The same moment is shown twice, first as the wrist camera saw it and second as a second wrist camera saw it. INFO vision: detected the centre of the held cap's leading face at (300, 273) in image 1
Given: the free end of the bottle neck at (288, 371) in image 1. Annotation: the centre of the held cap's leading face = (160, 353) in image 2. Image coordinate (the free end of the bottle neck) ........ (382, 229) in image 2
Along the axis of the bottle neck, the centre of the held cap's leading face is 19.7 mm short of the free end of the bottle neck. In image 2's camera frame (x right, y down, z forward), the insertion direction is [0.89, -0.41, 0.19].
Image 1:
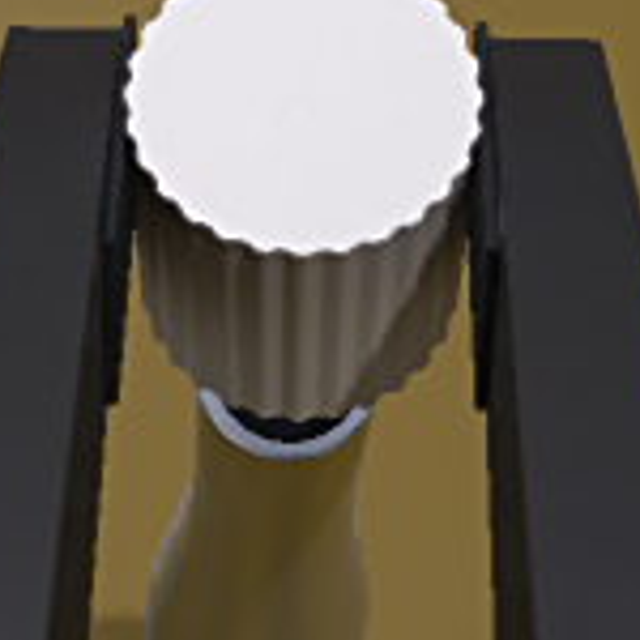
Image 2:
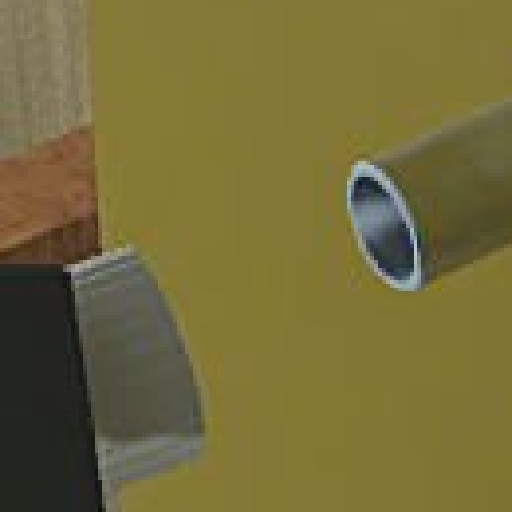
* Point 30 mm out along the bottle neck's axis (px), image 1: (316, 164)
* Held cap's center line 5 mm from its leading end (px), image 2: (96, 376)
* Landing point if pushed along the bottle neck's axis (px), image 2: (393, 247)
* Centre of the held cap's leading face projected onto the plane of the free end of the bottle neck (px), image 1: (283, 399)

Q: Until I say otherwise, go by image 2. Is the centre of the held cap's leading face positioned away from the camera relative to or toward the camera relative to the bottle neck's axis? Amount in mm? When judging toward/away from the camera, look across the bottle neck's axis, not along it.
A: Toward, 0.5 mm

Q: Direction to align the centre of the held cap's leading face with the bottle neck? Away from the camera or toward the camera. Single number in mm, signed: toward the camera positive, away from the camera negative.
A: -0.5

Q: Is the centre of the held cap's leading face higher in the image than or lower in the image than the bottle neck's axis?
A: Lower

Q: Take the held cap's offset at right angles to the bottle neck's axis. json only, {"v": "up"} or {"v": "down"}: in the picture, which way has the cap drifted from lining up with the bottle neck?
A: {"v": "down"}

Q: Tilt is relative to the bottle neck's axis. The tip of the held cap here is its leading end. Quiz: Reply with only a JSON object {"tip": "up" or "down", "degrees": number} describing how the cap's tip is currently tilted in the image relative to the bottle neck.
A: {"tip": "down", "degrees": 4.5}

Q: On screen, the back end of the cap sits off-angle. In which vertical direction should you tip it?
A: Down

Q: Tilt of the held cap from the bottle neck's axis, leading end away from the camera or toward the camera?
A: Toward

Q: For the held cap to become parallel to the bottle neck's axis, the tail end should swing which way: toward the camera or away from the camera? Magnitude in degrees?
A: Toward, 4.6°
